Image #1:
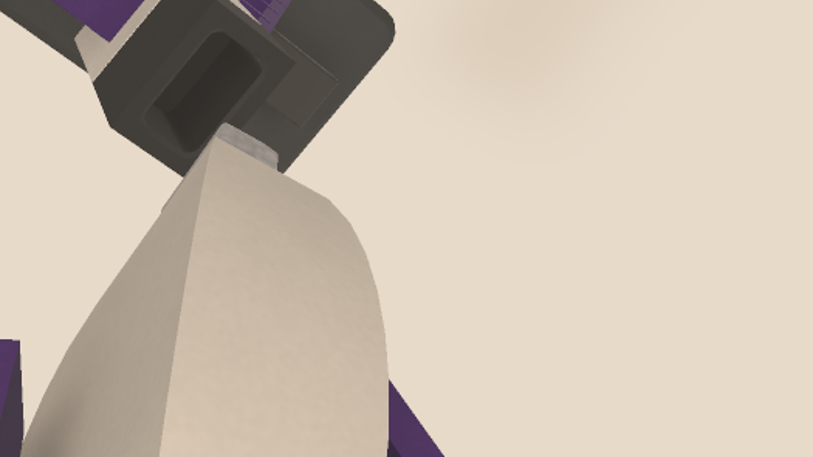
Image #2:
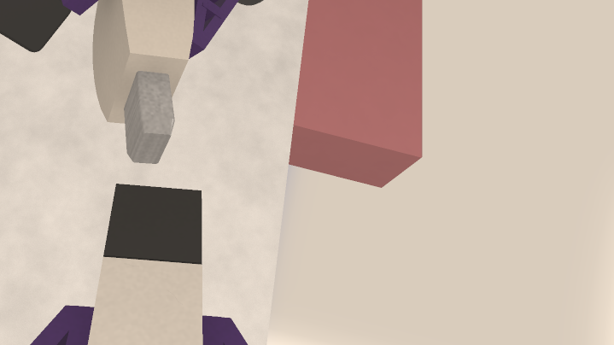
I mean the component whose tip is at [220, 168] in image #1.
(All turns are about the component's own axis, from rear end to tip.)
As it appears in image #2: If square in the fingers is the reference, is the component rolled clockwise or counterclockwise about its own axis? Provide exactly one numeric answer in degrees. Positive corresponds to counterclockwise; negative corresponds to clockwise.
26
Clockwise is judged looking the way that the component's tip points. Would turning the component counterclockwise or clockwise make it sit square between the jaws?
Counterclockwise
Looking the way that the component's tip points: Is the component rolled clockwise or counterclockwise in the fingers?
Clockwise
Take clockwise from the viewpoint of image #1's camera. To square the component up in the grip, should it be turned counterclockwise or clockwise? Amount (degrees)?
Counterclockwise, 26°
